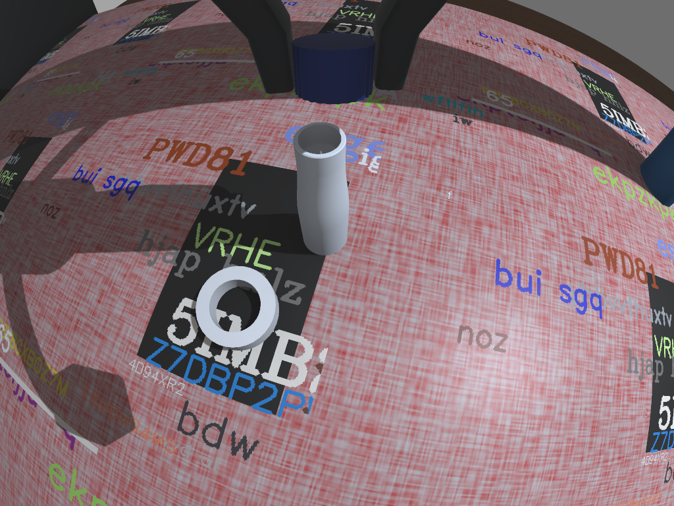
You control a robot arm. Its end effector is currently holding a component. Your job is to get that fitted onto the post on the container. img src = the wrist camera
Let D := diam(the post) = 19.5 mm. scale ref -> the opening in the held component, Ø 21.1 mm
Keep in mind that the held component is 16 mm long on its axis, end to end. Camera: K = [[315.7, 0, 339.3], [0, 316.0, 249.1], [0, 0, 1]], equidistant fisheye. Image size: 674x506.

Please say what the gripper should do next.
Swing the component's upper end 13 degrees toward the viewer, pivoting on its bottom. Shift the component 5 mm to the left. Then push it straight on.
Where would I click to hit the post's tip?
(319, 138)
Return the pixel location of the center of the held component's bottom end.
(333, 88)
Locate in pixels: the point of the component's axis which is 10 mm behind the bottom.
(333, 59)
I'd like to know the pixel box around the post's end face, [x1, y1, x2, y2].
[293, 121, 346, 157]
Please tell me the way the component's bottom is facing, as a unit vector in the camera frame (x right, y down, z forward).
[-0.01, 0.63, 0.77]
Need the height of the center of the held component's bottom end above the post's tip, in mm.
22
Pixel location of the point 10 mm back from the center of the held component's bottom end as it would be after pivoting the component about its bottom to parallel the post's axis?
(333, 62)
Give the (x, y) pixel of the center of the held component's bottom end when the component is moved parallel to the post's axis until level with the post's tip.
(333, 137)
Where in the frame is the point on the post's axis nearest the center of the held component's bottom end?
(317, 90)
